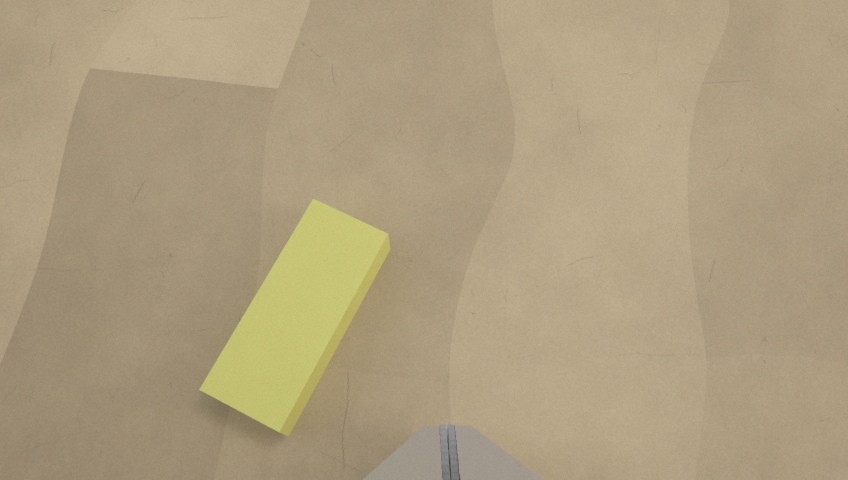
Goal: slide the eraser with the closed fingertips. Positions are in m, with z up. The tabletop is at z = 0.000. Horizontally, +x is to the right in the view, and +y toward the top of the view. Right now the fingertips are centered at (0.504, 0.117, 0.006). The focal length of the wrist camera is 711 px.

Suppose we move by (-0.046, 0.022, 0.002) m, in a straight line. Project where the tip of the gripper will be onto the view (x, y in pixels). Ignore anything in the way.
(252, 346)

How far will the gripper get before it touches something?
About 0.029 m
